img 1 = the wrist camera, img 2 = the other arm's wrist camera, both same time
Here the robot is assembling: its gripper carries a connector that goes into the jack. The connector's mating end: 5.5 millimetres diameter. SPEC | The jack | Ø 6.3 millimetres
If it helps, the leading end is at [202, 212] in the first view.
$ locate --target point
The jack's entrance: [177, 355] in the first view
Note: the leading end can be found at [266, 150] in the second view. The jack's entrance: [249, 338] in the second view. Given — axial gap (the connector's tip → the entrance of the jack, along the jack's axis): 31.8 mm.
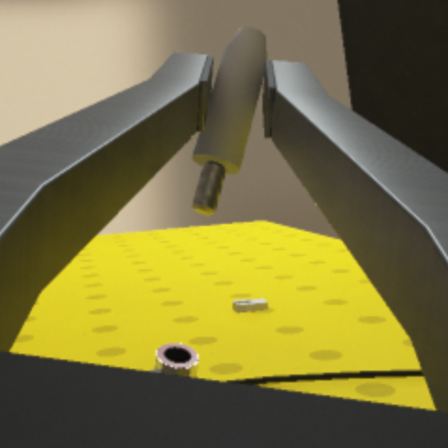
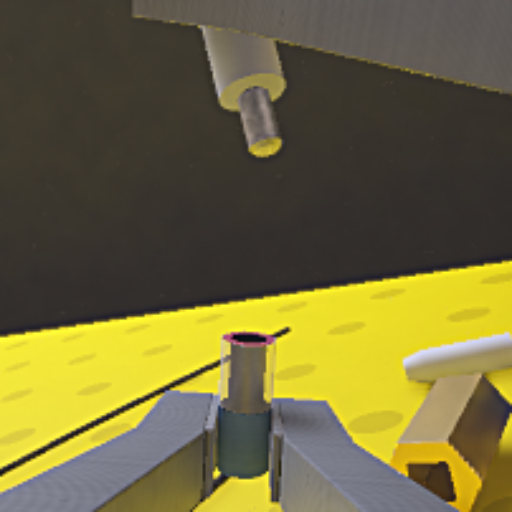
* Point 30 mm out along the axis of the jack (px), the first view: [193, 219]
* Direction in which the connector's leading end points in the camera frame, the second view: [0.19, 0.94, -0.28]
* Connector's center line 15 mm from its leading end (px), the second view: [247, 72]
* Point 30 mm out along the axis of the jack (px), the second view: [258, 162]
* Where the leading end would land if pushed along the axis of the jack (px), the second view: [256, 336]
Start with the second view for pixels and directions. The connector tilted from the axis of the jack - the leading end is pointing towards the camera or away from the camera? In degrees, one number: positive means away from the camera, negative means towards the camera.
-29
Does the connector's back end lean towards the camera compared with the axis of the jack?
No
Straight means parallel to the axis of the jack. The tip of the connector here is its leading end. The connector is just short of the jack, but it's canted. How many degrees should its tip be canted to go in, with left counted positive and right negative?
+16°
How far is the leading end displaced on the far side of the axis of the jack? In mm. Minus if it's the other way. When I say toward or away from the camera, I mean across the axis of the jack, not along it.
1.4
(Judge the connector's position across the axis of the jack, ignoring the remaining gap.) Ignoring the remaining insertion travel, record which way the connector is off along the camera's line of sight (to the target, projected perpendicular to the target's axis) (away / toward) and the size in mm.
Away, 1.4 mm
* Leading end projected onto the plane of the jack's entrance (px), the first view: [185, 356]
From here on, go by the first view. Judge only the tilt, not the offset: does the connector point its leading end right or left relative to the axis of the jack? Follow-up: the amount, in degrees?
9 deg left
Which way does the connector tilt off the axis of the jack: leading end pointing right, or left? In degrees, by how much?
9 deg left
